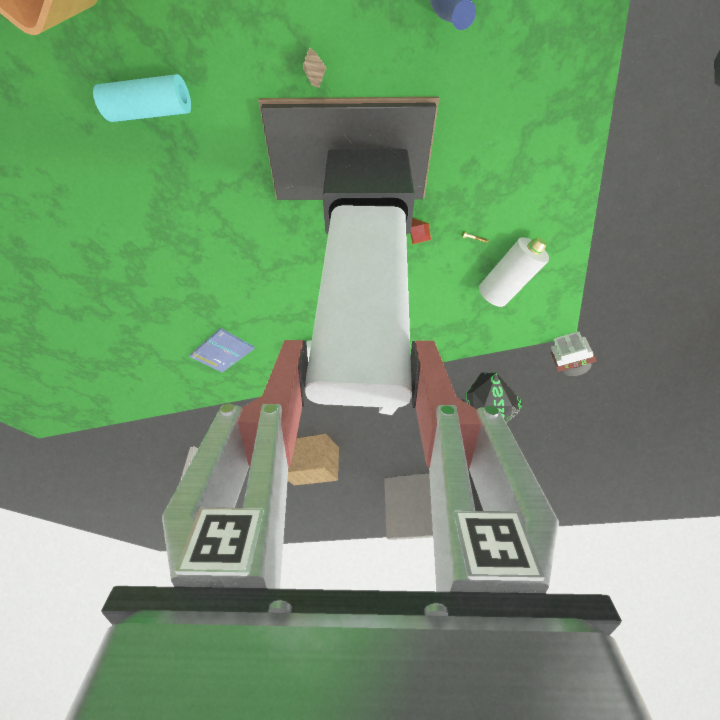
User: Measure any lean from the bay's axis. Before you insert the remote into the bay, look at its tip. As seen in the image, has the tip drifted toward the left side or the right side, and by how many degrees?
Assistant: The right side, 3 degrees
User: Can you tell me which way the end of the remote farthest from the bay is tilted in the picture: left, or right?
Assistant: Left
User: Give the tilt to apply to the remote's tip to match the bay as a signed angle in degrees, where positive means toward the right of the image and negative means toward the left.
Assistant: -3°
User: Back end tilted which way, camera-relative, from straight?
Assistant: Away from the camera.
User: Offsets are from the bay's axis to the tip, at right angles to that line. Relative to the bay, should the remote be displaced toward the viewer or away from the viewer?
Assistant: Toward the viewer
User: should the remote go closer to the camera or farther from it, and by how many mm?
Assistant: closer to the camera, 2.6 mm
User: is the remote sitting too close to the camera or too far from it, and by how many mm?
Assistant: too far from the camera, 2.6 mm
